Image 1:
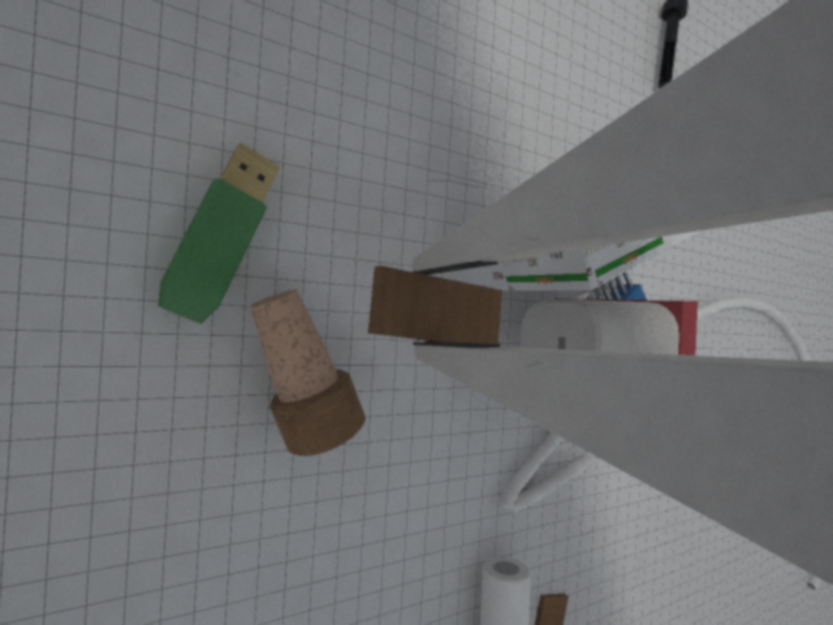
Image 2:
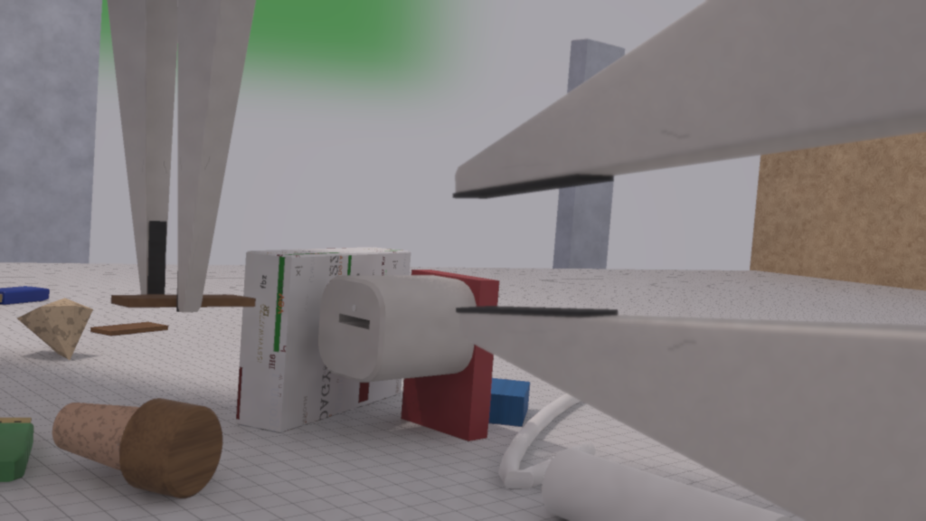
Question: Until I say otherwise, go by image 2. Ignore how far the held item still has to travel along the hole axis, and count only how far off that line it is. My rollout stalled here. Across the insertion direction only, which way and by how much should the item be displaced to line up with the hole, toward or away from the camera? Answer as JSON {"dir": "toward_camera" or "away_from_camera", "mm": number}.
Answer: {"dir": "toward_camera", "mm": 12.5}
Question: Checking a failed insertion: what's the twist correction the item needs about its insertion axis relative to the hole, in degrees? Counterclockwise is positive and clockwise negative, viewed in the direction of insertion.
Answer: -3°
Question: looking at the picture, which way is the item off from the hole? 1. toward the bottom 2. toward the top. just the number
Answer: 2
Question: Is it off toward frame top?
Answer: Yes
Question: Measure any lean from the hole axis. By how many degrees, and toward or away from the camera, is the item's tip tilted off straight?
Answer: 6 degrees, toward the camera.
